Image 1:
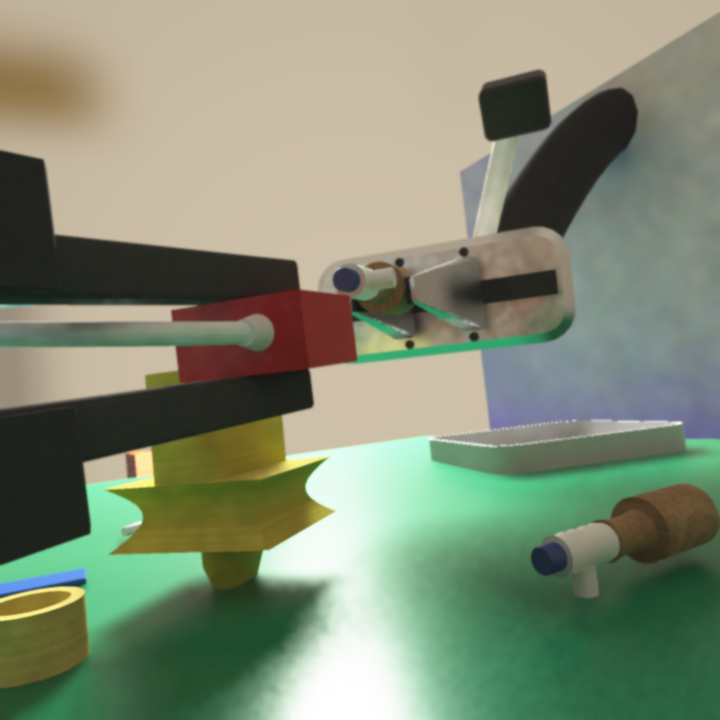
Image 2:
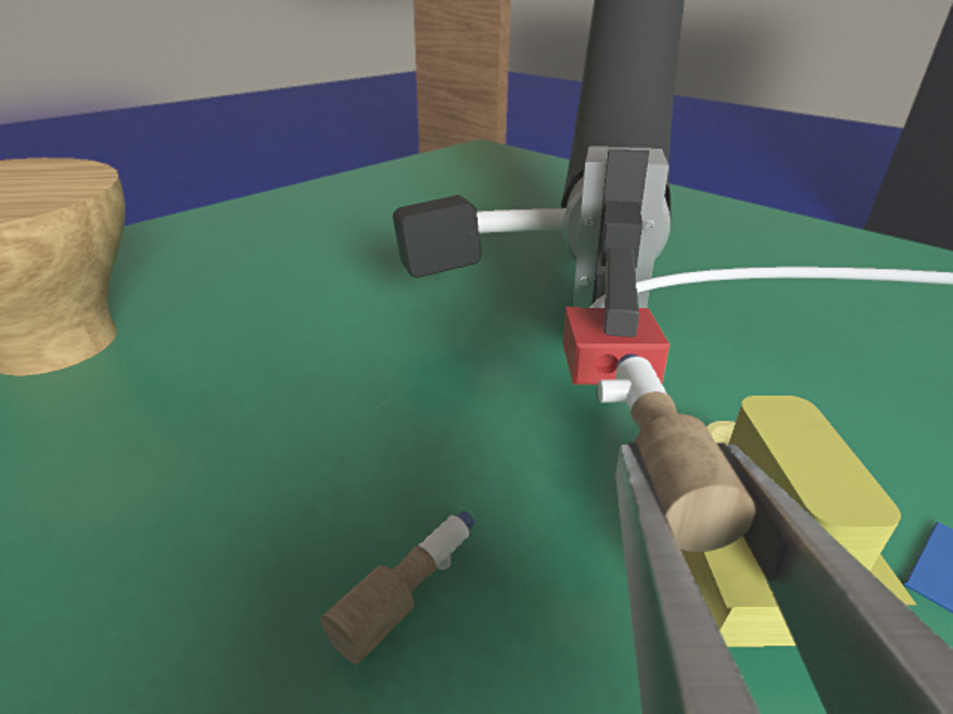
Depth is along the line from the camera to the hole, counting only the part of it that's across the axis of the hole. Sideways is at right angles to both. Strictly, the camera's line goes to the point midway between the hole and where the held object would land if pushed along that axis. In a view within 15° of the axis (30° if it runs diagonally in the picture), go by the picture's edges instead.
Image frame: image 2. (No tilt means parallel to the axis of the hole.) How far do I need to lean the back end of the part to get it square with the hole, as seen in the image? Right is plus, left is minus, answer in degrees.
-2°
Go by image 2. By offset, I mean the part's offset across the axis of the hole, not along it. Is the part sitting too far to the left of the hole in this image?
No
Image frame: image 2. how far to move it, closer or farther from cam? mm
farther, 14 mm
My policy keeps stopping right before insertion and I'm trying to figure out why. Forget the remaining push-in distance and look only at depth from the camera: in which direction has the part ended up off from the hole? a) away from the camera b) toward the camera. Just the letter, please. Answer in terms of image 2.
b
